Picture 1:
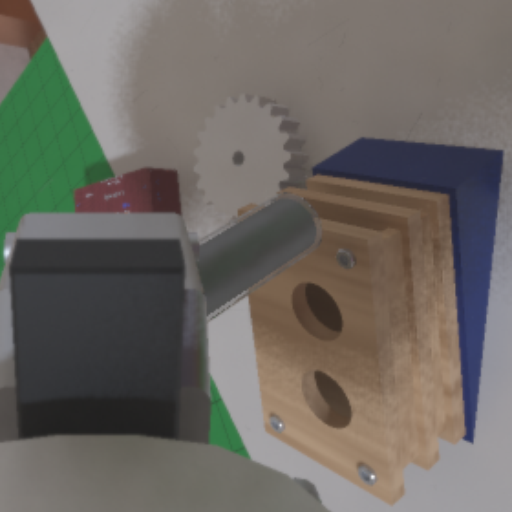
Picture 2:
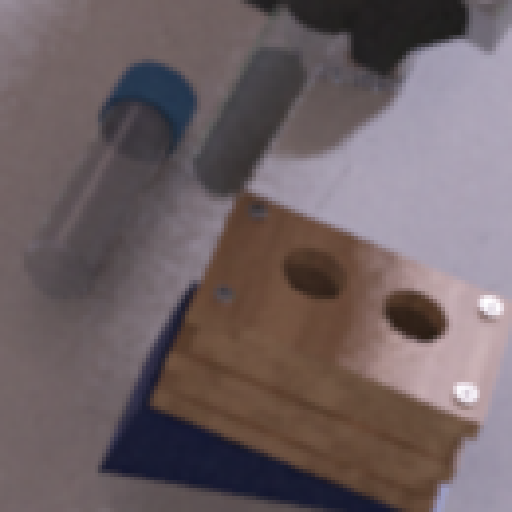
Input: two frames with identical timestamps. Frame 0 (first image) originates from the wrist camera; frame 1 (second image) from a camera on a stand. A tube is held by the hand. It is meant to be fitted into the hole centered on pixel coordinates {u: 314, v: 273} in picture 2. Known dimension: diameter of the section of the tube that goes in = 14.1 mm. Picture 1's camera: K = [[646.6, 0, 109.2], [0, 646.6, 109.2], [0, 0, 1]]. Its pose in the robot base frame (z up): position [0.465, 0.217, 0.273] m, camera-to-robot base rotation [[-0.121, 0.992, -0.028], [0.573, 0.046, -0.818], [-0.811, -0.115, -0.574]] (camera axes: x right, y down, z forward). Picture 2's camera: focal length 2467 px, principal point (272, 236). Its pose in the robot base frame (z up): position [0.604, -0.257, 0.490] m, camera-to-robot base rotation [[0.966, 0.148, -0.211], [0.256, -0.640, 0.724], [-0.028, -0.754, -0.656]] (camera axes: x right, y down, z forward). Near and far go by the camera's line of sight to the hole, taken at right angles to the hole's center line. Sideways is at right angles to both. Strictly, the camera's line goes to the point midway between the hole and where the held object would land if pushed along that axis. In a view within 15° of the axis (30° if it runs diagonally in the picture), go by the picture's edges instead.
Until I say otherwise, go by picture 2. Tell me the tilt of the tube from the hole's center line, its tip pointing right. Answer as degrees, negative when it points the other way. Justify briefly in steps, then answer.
Tip at (215, 178)
50 mm back along its center line: (308, 21)
If it were straight, that would be at (284, 6)
The difference has a component of 27.1 px right
At about 5.05 px/mm, that's 27.1 / 5.05 = 5.4 mm
Its tail end leans asin(5.4 / 50) = 6° that way, so its tip points left
So: -6

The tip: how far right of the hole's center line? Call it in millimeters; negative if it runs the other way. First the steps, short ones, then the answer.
Tip at (215, 178), hole at (314, 273)
Gap along the axis ≈ 9.3 mm
Pushed straight in, it lands at (203, 207)
Its miss has a component of 128.0 px left
Scale that way ≈ 4.67 px/mm
Offset = 128.0 / 4.67 = 27.4 mm
So: -27.4

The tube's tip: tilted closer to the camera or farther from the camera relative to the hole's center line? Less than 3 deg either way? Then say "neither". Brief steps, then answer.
Tip at (215, 178)
50 mm back along its center line: (308, 21)
If it were straight, that would be at (284, 6)
The difference has a component of 2.9 px closer to the camera
At about 3.17 px/mm, that's 2.9 / 3.17 = 0.9 mm
Its tail end leans asin(0.9 / 50) = 1° that way, so its tip points farther from the camera
So: neither

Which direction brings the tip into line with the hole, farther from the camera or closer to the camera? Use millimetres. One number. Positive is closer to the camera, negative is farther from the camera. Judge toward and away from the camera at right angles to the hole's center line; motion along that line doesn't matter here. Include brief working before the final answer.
Picture 2: tip at (215, 178), hole at (314, 273)
Picture 1: tip at (298, 220), hole at (316, 311)
Let g be the gap along the axis, d the offset away from picture 2's camera, and s the offset to the right in picture 2
s ≈ -27.4 mm
In picture 2 it looks 9.5 mm out along the axis: 0.72 g + 0.69 d + 0.03 s = 9.5
In picture 1 it looks -7.8 mm out along the axis: 0.74 g - 0.51 d + 0.44 s = -7.8
Solving: g = 9.3 mm, d = 5.2 mm
So: 5.2

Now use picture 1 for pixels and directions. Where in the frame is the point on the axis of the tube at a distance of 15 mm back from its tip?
(251, 249)

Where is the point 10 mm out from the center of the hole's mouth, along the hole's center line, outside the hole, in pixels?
(289, 328)

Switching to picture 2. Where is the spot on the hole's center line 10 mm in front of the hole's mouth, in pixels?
(329, 242)

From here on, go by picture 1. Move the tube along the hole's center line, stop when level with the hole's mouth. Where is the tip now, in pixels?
(324, 207)

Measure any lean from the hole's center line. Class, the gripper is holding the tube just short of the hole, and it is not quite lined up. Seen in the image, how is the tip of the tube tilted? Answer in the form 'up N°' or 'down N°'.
up 4°

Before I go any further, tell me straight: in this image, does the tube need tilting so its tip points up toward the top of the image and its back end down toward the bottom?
No

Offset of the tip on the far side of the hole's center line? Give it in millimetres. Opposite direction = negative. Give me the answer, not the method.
-20.2

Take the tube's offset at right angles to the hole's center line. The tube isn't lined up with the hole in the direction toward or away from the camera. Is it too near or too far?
Too near
